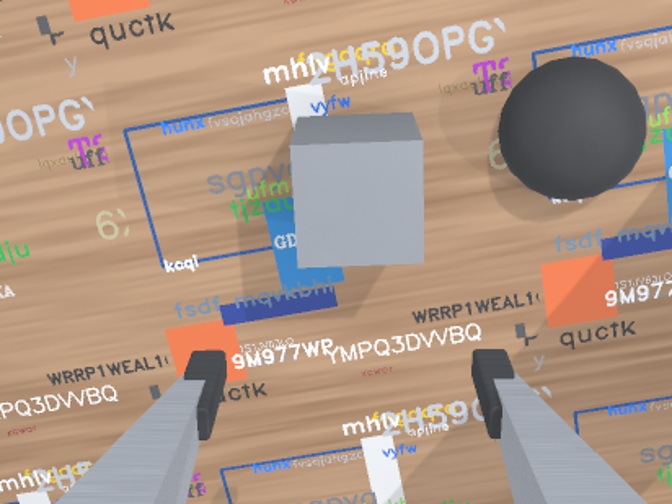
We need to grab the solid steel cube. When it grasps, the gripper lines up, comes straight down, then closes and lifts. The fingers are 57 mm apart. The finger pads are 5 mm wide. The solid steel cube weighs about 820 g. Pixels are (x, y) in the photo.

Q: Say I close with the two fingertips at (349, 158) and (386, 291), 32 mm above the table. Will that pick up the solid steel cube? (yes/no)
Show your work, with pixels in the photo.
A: Way in: a finger hits the solid steel cube at (358, 164).
Answer: no
